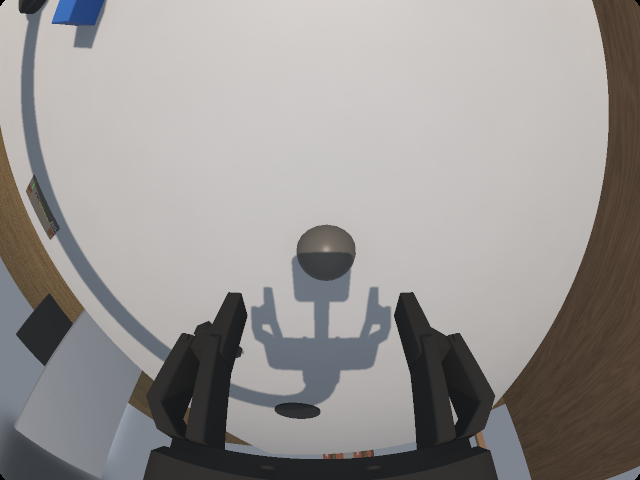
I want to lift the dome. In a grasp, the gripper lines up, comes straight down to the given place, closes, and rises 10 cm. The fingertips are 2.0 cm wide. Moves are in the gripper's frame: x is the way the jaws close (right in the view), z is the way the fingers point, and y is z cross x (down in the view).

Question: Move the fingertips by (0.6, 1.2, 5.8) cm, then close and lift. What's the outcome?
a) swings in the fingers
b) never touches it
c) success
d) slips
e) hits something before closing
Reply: d

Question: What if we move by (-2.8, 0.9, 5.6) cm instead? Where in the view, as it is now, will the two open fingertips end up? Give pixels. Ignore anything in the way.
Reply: (231, 262) and (342, 263)

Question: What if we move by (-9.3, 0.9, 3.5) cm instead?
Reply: (155, 274) and (253, 279)

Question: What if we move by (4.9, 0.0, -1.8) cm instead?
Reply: (329, 332) and (478, 319)

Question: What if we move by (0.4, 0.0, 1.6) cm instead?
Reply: (255, 287) and (396, 287)

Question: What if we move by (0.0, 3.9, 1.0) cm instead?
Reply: (258, 332) and (382, 332)

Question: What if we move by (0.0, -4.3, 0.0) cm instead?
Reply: (229, 242) and (412, 242)

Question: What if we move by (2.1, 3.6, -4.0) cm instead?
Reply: (279, 396) and (429, 388)
